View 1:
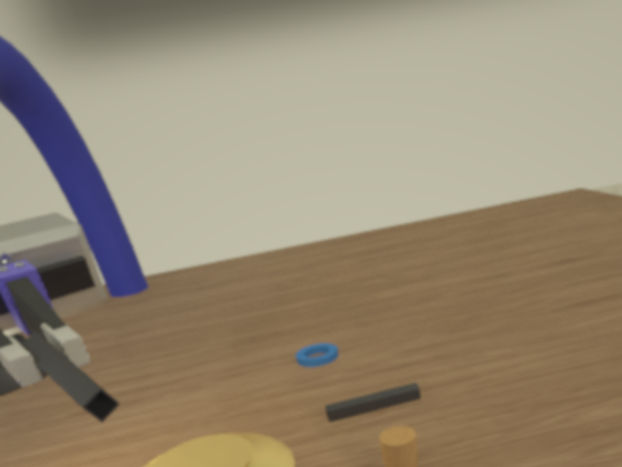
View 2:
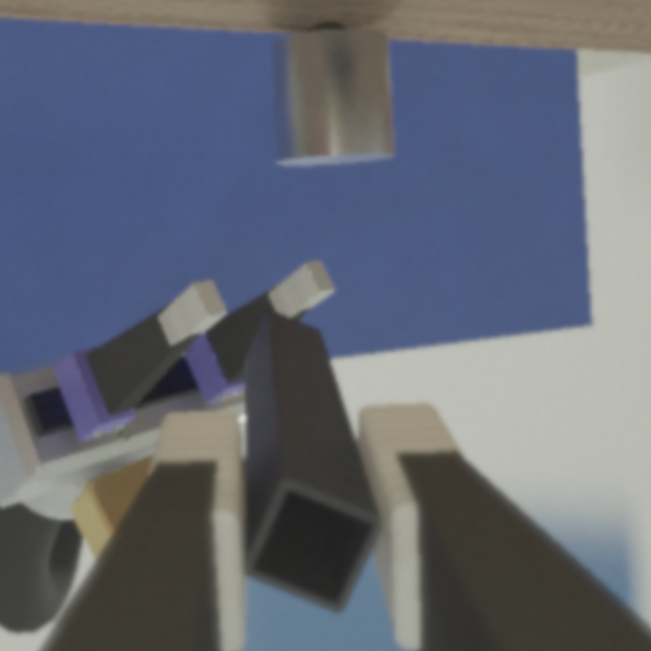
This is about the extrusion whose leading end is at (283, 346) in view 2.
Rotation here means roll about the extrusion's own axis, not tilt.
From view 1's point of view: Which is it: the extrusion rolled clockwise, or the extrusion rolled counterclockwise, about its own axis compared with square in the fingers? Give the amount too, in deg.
counterclockwise, 26 degrees
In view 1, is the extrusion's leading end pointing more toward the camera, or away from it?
toward
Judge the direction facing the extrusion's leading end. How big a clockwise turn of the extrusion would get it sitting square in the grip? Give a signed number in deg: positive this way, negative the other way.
26
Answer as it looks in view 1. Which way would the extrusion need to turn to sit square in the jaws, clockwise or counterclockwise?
clockwise
